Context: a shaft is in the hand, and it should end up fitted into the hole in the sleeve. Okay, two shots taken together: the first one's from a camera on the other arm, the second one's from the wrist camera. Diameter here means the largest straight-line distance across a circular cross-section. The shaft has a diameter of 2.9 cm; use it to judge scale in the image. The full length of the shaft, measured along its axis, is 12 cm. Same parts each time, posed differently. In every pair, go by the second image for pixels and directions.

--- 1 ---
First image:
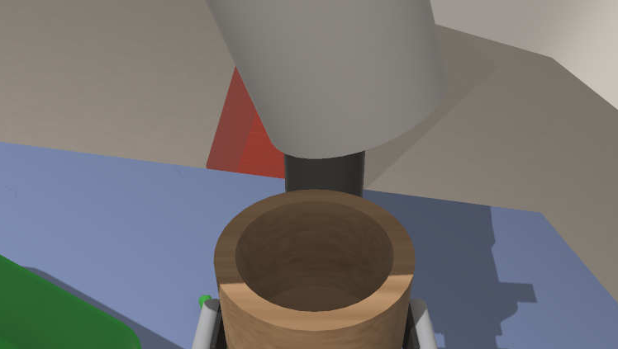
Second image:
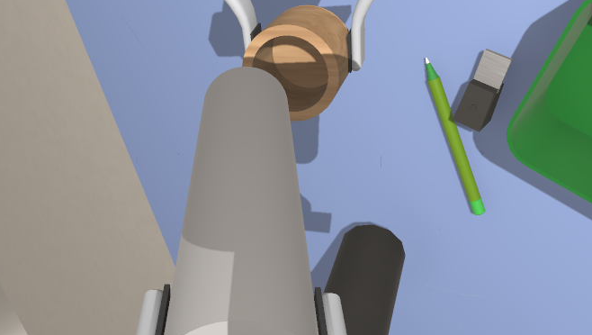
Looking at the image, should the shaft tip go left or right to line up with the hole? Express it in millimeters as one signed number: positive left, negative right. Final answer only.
-6.2
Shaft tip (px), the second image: (245, 107)
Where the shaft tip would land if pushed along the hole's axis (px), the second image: (273, 75)
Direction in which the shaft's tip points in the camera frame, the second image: [0.01, -0.52, 0.85]

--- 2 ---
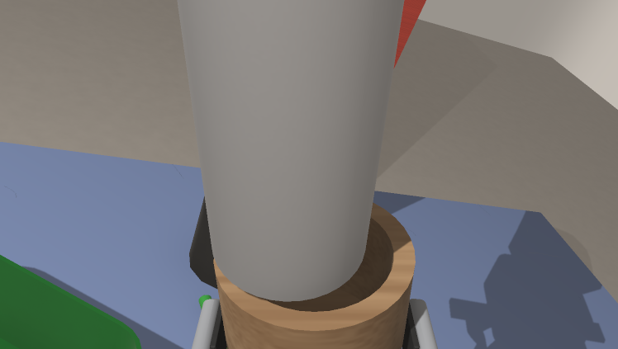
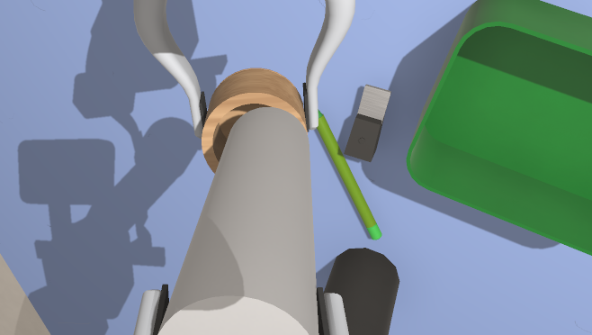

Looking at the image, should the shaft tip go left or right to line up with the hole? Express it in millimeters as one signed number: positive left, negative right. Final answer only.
4.8
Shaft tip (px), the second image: (268, 147)
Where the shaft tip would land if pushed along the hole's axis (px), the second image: (268, 143)
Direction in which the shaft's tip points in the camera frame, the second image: [0.09, -0.39, 0.92]

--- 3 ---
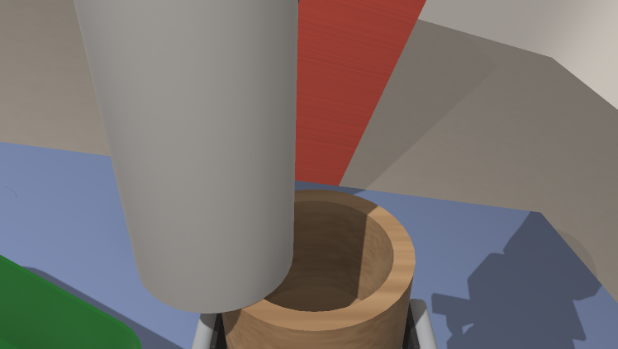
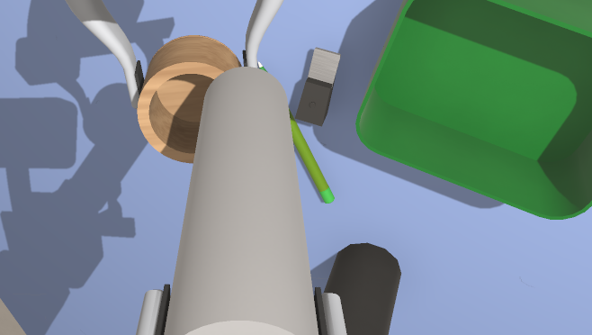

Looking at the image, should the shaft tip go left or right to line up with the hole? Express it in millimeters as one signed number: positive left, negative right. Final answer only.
18.2
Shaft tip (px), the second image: (245, 107)
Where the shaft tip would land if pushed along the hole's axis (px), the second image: (245, 106)
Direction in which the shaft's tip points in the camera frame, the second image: [0.01, -0.52, 0.85]

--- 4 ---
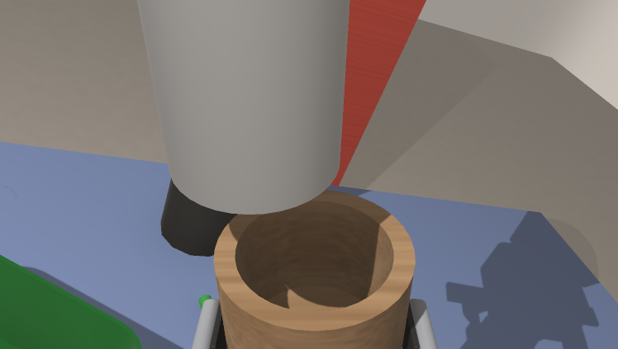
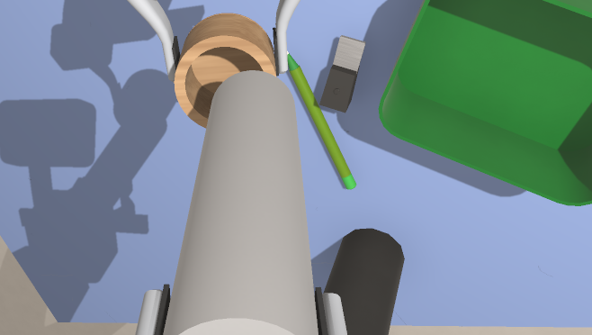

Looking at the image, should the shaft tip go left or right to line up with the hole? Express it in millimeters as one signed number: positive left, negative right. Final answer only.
10.2
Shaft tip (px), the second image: (253, 110)
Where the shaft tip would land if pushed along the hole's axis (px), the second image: (252, 88)
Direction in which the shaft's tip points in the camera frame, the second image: [0.04, -0.51, 0.86]
